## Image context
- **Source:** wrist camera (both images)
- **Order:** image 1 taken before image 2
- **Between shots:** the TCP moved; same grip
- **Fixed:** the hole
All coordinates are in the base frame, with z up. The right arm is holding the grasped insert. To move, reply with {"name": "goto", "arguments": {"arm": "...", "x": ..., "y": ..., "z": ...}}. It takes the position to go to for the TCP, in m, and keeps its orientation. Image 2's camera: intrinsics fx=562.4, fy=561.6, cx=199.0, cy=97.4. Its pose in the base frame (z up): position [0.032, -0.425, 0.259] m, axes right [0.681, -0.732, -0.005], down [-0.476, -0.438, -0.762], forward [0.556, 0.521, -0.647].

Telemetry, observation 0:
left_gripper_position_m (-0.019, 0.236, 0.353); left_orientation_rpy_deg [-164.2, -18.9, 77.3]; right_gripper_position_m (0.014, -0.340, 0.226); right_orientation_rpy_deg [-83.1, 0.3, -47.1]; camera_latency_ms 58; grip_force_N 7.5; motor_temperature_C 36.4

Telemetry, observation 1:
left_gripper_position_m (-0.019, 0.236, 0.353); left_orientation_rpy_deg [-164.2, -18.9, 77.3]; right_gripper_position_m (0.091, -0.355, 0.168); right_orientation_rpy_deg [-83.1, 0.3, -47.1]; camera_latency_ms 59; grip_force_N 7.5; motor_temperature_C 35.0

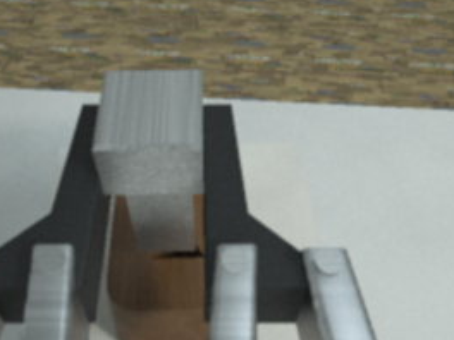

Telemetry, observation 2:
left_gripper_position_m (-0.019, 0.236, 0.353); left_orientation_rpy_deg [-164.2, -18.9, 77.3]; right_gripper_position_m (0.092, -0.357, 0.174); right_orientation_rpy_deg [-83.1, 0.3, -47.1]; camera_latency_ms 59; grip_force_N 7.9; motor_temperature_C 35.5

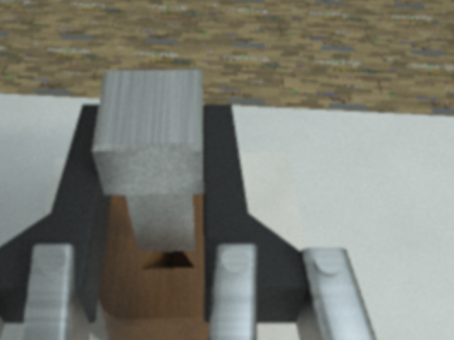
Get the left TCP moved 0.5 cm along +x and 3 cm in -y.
{"name": "goto", "arguments": {"arm": "left", "x": -0.014, "y": 0.206, "z": 0.353}}
